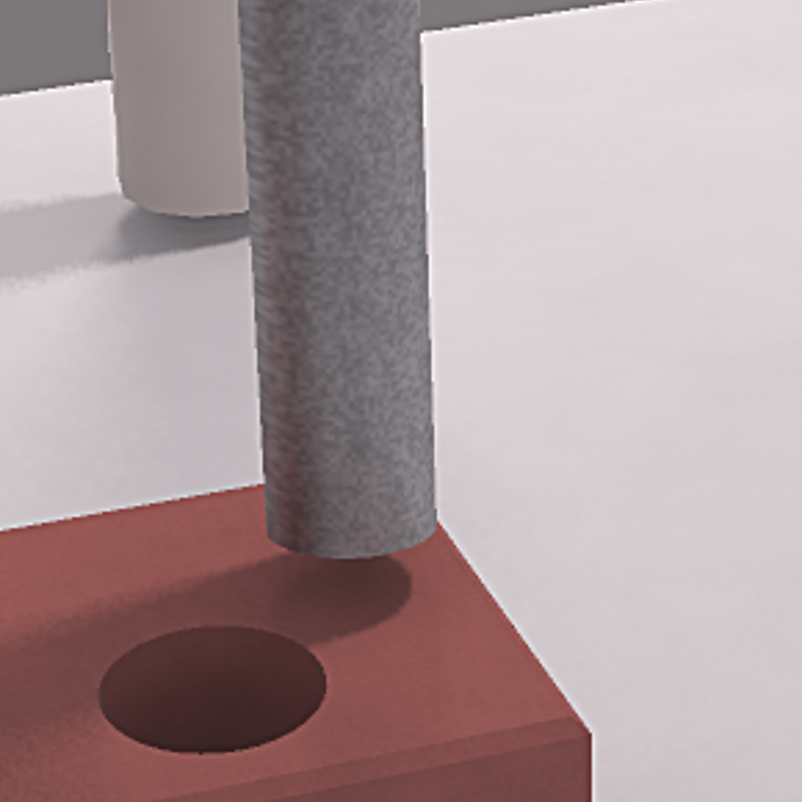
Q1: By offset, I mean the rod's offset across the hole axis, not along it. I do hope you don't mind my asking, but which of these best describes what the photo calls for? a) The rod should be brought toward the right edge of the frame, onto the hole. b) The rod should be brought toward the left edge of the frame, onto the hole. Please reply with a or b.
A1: b

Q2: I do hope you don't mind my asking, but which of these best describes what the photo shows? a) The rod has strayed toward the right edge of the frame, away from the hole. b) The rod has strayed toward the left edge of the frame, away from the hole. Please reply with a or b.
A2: a

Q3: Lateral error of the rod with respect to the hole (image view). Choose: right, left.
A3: Right

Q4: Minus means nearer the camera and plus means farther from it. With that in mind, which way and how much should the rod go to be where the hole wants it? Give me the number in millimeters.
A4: -22 mm

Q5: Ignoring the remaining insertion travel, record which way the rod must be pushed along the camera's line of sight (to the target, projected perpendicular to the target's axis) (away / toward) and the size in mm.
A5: Toward, 22 mm

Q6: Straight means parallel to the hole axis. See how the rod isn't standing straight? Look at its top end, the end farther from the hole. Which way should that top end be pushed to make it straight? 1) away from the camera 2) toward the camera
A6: 2
